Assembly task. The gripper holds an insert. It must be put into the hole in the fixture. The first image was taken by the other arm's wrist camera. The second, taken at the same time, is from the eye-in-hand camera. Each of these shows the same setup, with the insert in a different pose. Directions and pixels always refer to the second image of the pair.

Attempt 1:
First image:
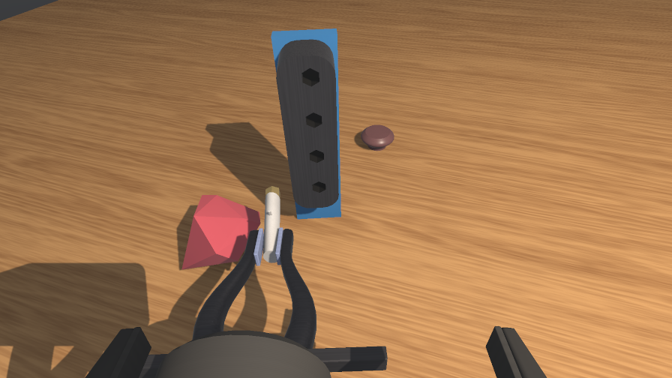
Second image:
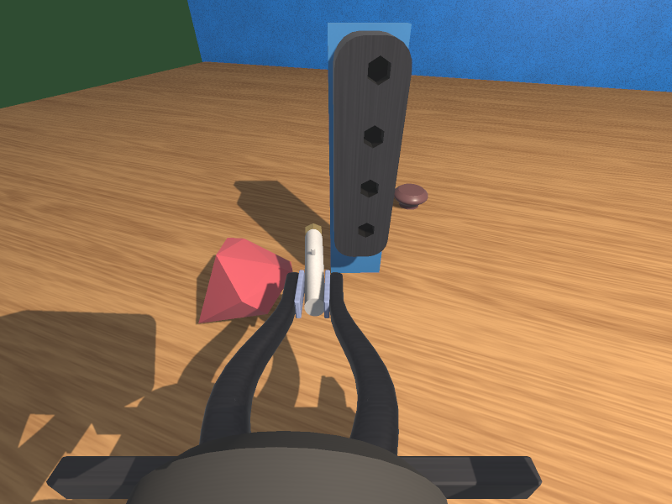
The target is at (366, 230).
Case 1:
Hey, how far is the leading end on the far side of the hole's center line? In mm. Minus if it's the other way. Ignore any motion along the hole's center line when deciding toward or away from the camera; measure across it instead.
-9.2

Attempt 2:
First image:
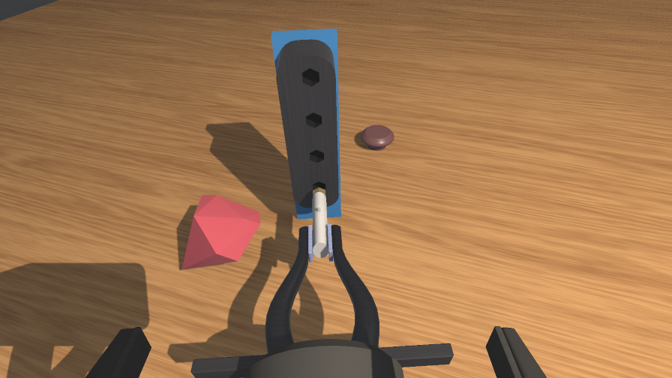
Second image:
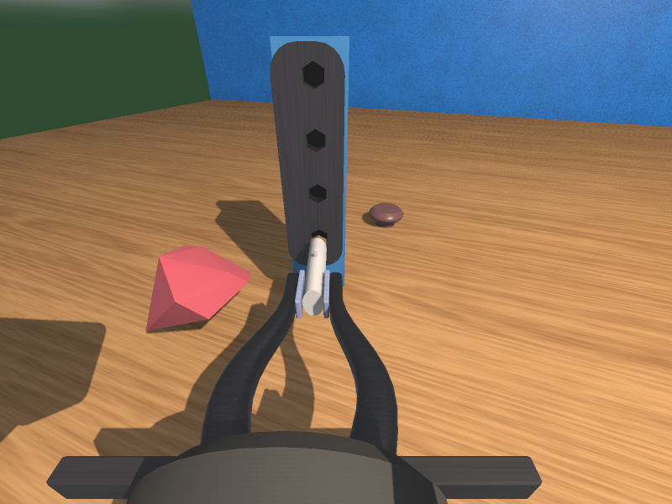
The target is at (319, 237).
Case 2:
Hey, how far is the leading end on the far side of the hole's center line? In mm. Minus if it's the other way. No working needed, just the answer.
0.0
